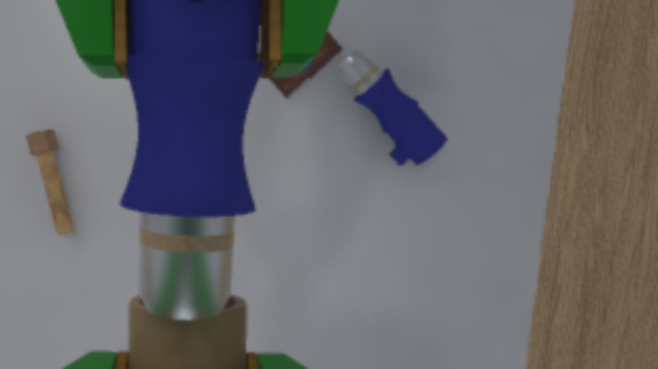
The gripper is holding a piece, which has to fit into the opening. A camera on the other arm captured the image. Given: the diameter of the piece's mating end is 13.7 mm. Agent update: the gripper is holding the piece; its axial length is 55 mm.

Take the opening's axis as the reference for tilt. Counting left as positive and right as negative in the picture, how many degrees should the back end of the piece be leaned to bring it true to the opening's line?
1.6°
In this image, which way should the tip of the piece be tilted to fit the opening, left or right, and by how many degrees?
Right, 1.6 degrees
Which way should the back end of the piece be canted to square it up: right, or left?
It should be canted left.
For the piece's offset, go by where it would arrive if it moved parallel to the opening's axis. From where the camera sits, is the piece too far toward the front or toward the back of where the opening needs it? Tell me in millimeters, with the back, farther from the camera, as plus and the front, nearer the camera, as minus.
-7.7 mm
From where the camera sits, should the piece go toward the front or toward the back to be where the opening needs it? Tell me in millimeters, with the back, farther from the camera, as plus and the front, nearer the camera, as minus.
+7.7 mm
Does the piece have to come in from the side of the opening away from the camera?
No
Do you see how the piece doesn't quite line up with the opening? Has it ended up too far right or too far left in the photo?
It's ended up too far left.
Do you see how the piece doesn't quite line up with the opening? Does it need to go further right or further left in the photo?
It needs to go further right.
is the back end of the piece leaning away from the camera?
no
